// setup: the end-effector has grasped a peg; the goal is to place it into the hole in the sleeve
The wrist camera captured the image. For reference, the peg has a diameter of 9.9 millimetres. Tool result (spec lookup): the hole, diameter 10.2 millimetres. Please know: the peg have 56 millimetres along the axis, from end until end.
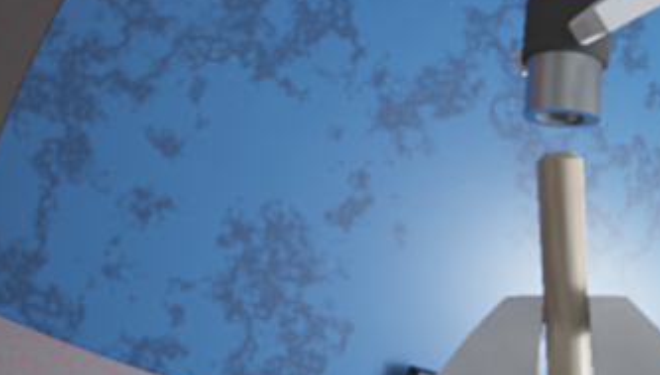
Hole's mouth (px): (561, 118)
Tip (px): (558, 152)
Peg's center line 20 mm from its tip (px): (562, 246)
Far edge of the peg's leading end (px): (558, 153)
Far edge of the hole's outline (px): (561, 124)
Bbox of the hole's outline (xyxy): [539, 112, 584, 124]
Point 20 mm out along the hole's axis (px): (556, 207)
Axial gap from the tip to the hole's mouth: 9 mm
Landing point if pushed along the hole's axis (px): (561, 112)
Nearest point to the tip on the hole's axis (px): (559, 157)
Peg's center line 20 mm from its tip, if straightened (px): (553, 247)
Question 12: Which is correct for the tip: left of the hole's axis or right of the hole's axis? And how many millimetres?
0 mm
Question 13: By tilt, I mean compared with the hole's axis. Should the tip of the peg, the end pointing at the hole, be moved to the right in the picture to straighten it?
Yes
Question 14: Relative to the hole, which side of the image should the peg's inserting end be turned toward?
Right
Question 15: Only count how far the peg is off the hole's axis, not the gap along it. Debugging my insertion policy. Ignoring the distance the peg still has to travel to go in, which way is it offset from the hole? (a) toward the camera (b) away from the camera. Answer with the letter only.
a
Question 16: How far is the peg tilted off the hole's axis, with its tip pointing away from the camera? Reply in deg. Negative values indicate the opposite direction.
-6.2
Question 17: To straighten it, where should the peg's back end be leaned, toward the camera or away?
It should be leaned toward the camera.
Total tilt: 8.4 degrees
